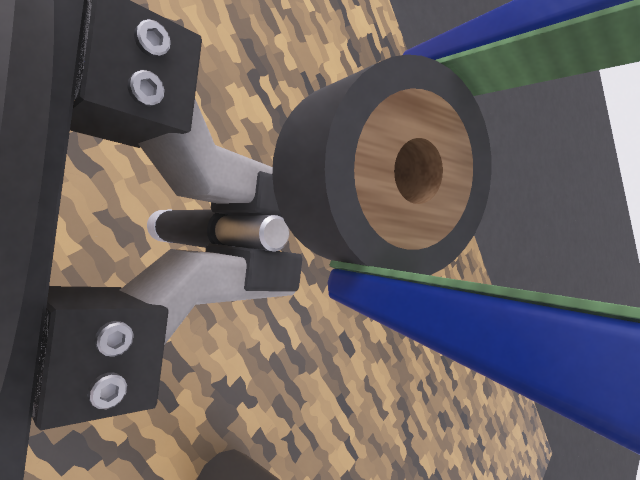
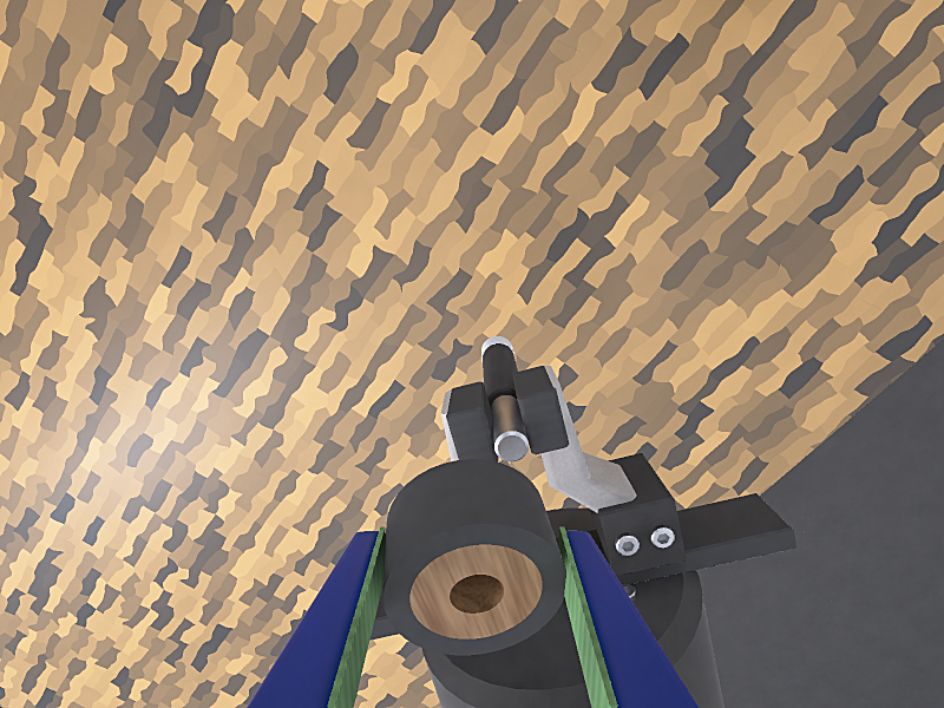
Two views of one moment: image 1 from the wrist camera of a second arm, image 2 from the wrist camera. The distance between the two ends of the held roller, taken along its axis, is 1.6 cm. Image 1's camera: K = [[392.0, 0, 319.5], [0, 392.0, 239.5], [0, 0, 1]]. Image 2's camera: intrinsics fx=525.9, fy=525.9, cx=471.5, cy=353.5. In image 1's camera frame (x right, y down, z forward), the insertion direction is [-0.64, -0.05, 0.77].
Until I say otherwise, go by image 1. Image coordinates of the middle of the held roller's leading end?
(350, 175)
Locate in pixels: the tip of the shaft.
(276, 233)
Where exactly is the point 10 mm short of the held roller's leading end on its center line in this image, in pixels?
(389, 173)
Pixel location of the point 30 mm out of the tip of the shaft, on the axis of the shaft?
(387, 241)
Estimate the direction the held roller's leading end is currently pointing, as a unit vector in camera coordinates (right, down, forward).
[-0.49, -0.11, 0.86]
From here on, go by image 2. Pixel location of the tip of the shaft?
(511, 448)
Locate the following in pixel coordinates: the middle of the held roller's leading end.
(466, 520)
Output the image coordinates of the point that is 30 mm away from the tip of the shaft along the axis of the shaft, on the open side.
(525, 534)
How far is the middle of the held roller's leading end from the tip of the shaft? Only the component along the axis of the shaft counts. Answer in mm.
21 mm
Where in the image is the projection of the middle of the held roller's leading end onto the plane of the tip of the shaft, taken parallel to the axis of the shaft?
(467, 462)
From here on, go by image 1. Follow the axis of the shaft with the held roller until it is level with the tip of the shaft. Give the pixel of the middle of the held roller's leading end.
(279, 183)
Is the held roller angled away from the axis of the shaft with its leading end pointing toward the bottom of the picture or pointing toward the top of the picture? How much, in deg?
Up, 3°
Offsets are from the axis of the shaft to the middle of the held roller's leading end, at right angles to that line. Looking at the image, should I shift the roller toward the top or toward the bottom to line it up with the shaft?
Shift it toward the bottom of the image.
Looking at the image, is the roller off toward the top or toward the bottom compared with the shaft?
It's off toward the top of the image.
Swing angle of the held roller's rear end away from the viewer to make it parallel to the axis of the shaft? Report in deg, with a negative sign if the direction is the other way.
10
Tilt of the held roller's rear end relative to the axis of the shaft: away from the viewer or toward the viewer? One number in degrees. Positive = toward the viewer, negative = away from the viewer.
10
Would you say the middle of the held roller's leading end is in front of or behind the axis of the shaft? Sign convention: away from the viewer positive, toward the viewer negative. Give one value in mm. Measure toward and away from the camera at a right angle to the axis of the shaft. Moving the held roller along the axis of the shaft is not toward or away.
1
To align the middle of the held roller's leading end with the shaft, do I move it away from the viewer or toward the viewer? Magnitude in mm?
Toward, 1 mm
